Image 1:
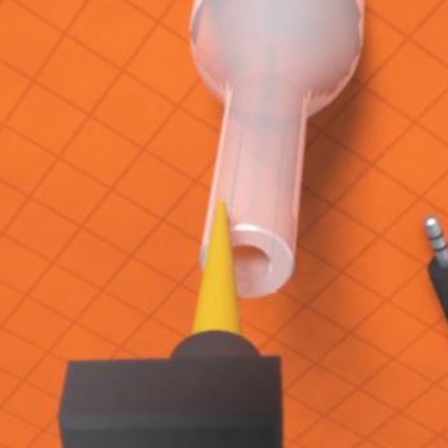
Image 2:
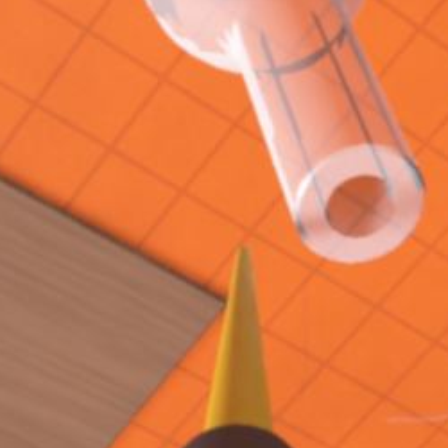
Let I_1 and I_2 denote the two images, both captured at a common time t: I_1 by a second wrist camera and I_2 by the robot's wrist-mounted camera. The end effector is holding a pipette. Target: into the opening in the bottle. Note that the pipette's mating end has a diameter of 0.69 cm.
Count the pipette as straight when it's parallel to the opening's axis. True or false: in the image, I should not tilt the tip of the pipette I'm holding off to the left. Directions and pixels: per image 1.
True

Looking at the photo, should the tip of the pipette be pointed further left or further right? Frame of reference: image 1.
It should be pointed further right.

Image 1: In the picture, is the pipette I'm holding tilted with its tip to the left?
Yes

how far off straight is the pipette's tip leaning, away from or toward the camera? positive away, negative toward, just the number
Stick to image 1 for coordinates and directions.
+11°

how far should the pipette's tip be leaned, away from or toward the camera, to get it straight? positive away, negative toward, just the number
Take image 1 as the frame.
-11°

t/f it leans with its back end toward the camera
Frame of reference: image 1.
true

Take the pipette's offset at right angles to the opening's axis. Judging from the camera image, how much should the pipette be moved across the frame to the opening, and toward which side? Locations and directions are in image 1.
4.7 mm toward the right

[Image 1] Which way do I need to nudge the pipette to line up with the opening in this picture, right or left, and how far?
Right, 4.7 mm

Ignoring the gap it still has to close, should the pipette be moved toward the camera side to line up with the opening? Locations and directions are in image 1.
No

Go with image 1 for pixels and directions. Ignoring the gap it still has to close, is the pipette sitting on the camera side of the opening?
Yes
